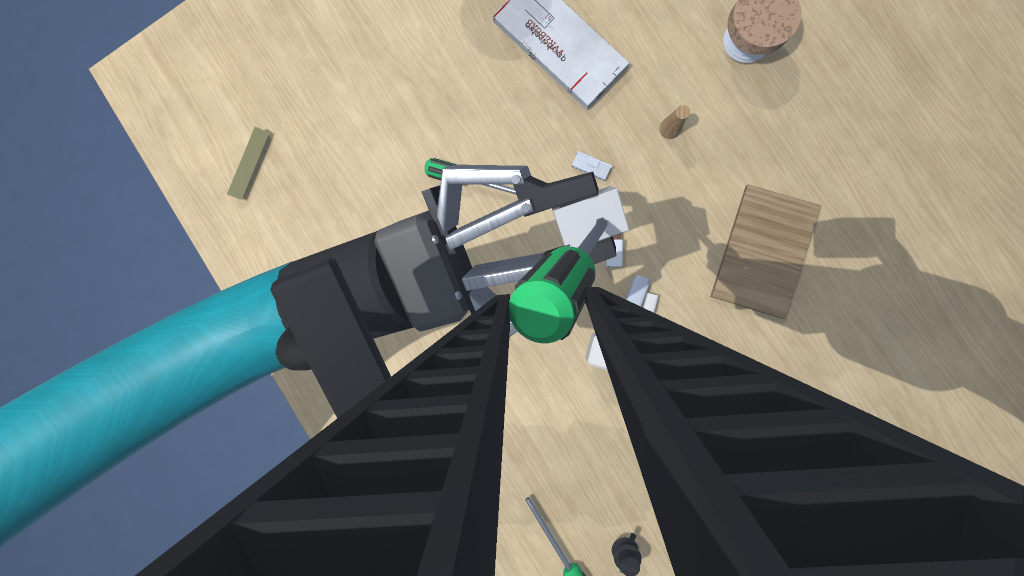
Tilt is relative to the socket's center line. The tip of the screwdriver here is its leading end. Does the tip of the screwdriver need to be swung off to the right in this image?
No.
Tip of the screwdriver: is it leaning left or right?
Right.
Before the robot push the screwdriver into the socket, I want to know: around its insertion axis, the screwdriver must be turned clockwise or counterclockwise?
Counterclockwise
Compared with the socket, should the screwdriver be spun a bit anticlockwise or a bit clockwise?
anticlockwise
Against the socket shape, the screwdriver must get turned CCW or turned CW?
CCW
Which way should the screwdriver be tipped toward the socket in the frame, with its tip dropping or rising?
dropping
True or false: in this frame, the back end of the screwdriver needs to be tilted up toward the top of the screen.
True
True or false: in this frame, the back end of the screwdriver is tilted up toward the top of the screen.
False
